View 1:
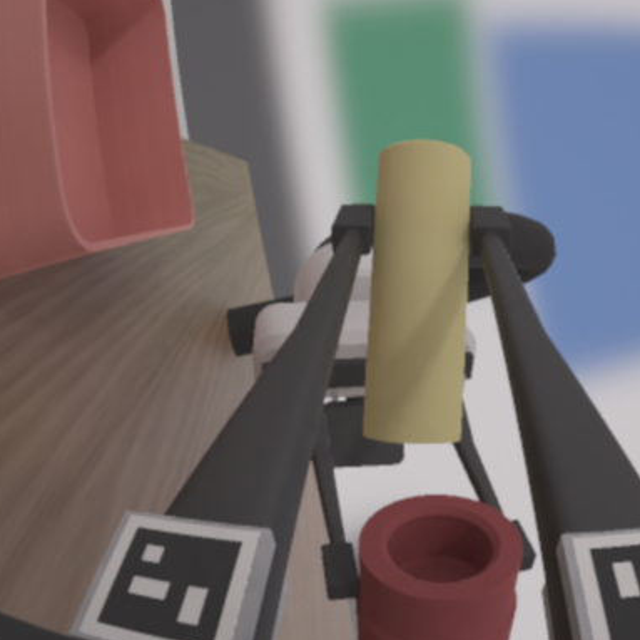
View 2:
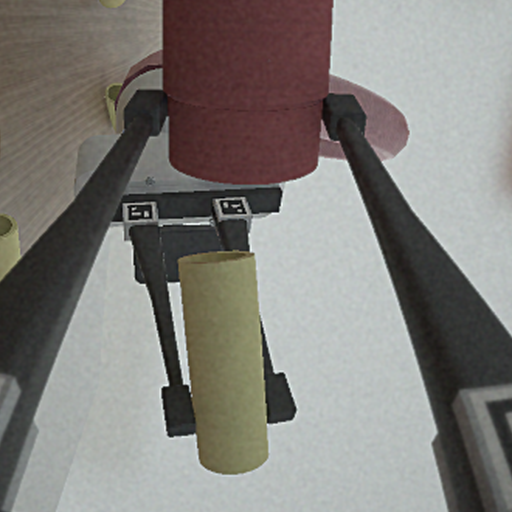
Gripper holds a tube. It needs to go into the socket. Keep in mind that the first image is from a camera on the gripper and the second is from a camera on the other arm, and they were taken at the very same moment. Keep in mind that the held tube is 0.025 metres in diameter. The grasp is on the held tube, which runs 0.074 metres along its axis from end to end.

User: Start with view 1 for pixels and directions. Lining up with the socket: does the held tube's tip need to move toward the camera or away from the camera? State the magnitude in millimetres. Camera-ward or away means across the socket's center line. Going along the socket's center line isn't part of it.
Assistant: 3.8 mm toward

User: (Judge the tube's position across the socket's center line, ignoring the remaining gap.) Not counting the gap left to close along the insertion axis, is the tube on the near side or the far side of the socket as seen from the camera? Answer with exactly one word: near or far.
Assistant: far

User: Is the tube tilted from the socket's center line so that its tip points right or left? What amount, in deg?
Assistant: 0.4° left

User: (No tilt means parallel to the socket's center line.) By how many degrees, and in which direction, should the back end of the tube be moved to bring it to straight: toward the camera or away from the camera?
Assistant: 21.9°, toward the camera

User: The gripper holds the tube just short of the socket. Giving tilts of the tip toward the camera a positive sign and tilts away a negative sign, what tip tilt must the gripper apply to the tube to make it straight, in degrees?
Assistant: -21.9°
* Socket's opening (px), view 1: [440, 541]
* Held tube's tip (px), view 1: [411, 436]
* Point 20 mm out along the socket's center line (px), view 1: [444, 483]
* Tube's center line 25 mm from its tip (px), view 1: [416, 339]
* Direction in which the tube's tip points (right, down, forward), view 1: [-0.05, 1.00, -0.08]
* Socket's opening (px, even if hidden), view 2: [243, 158]
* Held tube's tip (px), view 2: [216, 256]
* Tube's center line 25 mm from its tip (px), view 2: [222, 330]
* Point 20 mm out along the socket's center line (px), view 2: [241, 216]
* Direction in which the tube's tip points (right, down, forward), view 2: [-0.08, -1.00, 0.02]
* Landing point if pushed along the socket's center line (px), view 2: [217, 163]
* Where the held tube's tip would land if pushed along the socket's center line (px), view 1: [409, 531]

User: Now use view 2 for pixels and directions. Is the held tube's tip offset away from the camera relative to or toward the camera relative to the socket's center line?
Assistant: Toward

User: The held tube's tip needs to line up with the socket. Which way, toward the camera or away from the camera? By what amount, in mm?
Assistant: 5.9 mm away
